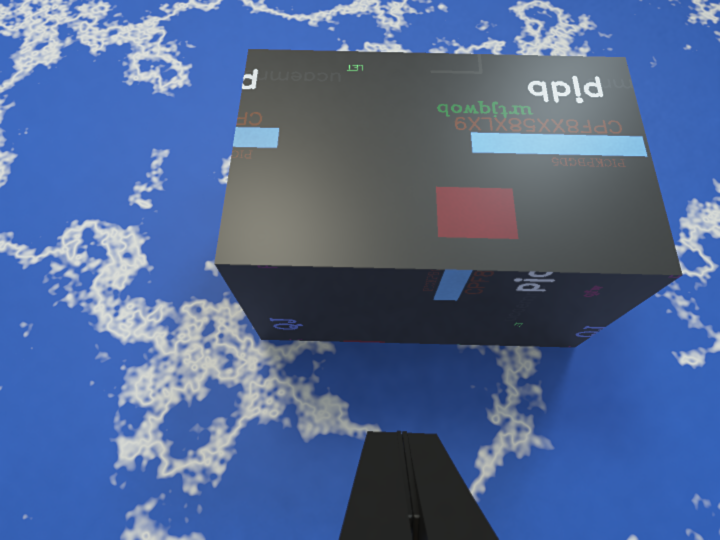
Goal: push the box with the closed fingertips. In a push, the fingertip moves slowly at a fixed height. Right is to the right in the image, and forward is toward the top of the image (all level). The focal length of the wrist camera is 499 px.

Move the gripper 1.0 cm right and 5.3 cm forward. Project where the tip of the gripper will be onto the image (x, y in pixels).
(430, 247)

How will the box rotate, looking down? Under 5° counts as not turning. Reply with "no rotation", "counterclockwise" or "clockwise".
no rotation
